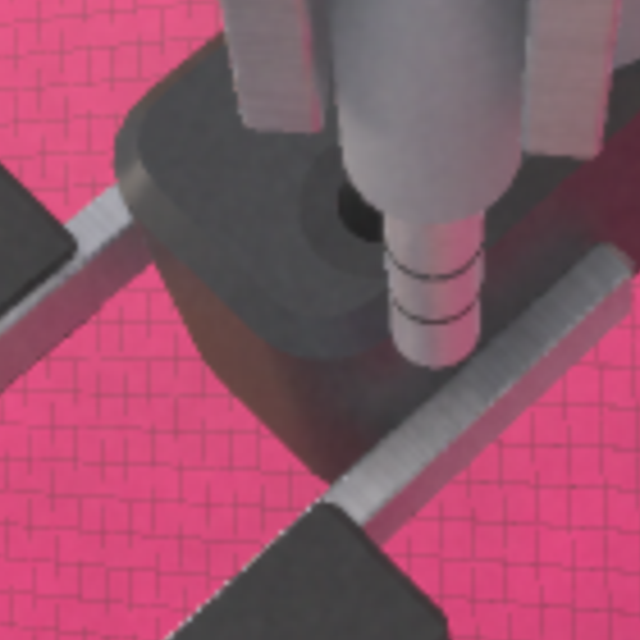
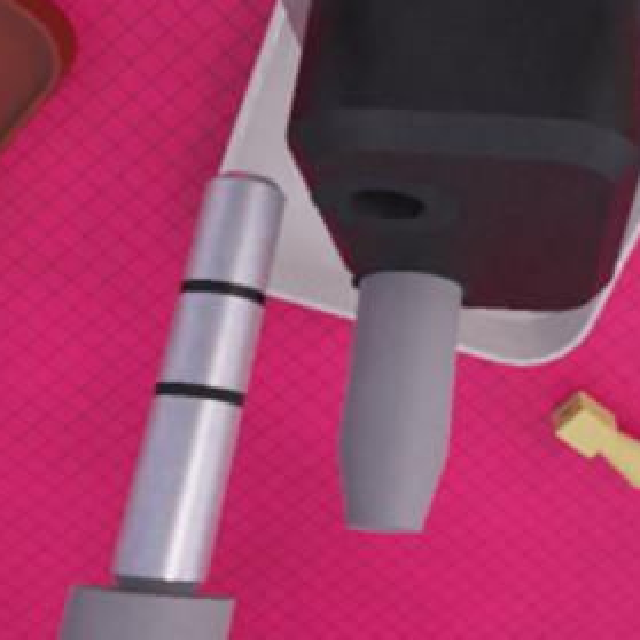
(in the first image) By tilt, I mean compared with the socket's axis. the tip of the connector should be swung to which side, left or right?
right
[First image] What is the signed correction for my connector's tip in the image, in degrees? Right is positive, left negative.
4°
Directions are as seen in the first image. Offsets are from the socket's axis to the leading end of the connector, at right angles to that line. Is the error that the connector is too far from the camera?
No
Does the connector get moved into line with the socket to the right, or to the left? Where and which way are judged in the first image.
left
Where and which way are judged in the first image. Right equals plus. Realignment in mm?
-2 mm
